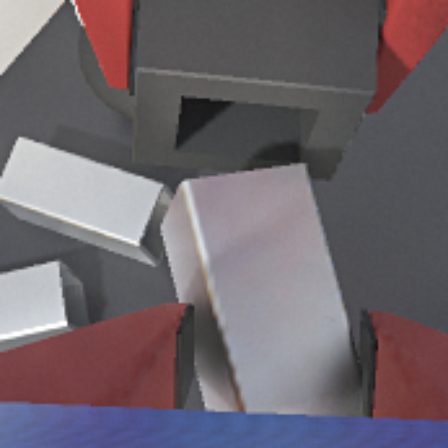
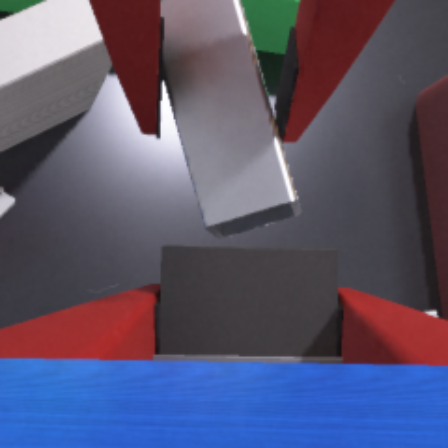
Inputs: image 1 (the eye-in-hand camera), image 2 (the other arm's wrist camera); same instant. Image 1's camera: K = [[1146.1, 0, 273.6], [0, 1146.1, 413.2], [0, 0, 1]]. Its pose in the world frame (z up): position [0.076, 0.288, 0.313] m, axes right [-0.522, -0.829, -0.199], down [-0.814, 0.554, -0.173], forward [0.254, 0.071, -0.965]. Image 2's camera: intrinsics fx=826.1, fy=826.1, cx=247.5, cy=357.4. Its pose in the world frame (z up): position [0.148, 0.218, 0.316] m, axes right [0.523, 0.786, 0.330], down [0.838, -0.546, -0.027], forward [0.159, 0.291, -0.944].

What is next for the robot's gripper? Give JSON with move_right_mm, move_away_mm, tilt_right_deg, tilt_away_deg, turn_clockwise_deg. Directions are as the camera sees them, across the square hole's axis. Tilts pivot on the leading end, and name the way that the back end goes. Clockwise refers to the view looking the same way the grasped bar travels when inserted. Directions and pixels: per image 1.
{"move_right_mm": 1.5, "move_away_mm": -4.1, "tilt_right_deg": -17, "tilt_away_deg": -1, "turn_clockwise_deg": -7}
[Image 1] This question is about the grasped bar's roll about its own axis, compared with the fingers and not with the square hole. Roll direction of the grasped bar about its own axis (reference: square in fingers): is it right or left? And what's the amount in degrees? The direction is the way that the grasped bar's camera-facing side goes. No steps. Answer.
right, 15.0 deg
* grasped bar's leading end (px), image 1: (231, 197)
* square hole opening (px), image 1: (243, 131)
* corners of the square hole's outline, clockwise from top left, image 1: (181, 96), (320, 110), (298, 163), (174, 151)
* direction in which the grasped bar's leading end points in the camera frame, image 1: [-0.25, -0.96, 0.14]
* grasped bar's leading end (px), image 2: (255, 220)
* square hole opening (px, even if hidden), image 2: (249, 259)
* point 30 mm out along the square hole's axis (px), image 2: (252, 119)
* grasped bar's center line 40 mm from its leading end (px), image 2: (205, 44)
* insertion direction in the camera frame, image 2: [-0.02, 1.00, -0.03]
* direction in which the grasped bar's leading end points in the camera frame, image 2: [0.27, 0.96, -0.02]
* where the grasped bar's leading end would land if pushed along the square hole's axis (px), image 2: (254, 262)
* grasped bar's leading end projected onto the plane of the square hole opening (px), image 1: (233, 142)
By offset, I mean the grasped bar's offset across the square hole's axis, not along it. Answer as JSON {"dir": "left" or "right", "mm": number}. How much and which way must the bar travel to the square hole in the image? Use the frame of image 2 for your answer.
{"dir": "left", "mm": 1.1}
